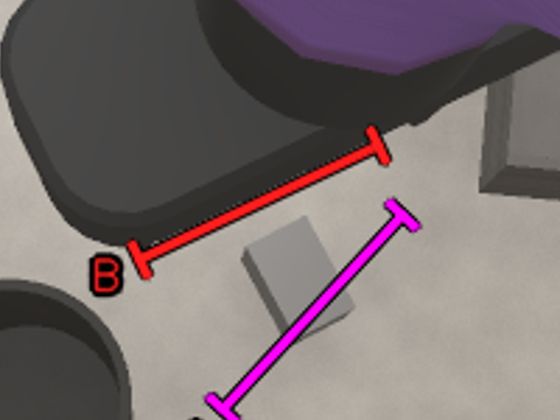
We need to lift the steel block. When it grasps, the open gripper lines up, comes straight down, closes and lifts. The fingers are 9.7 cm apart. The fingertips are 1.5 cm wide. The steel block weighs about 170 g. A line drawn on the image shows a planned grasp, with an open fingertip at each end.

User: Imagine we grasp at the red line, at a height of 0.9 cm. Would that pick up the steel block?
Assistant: No.
